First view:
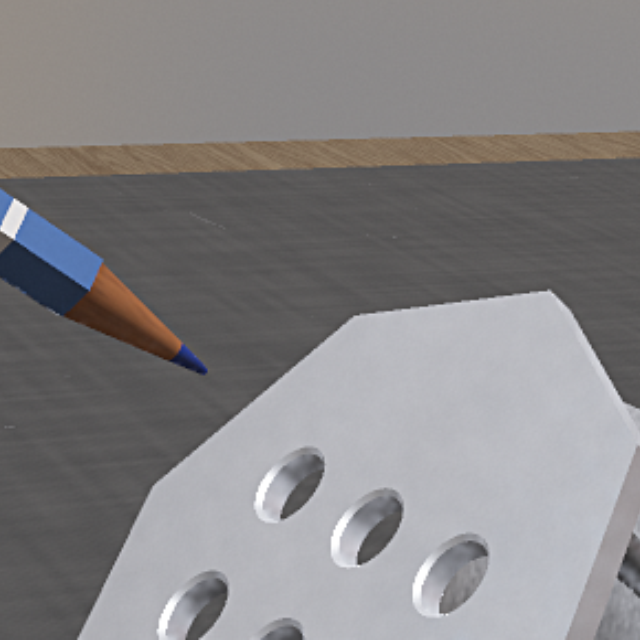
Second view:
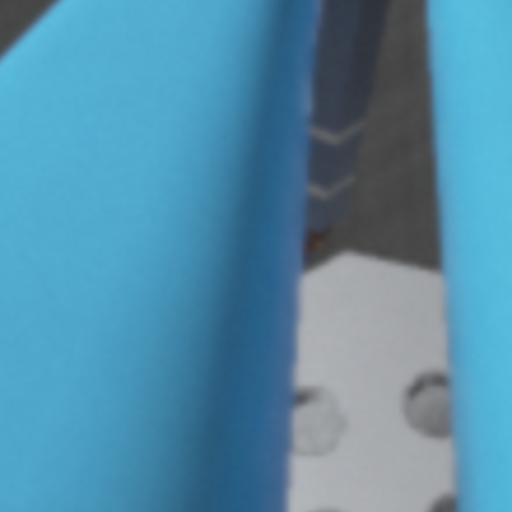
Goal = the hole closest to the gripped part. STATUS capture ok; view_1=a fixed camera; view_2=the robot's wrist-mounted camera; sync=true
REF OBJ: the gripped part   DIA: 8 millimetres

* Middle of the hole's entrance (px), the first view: [450, 574]
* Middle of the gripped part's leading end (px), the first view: [205, 372]
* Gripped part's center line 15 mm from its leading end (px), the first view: [93, 296]
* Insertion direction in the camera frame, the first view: [0.51, 0.63, 0.58]
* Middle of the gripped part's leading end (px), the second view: [305, 259]
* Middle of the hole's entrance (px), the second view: [311, 420]
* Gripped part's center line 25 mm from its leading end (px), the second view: [320, 173]
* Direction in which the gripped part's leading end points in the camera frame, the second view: [-0.10, 0.60, 0.79]
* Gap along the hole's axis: 43 mm
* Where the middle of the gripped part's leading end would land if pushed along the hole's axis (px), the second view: [313, 416]
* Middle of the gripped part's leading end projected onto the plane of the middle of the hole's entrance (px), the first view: [451, 578]
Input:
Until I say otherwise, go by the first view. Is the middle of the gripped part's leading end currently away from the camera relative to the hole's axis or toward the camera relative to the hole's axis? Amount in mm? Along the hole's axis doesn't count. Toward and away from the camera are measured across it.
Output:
1 mm toward
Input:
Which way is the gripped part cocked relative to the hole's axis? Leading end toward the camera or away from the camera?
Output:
Toward
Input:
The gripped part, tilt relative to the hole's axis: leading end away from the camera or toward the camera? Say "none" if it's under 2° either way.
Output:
Toward
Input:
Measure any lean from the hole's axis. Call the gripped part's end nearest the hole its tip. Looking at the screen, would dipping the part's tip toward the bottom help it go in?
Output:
Yes
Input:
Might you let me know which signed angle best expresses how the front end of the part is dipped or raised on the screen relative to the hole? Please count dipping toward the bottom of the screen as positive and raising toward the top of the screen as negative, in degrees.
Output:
-5°
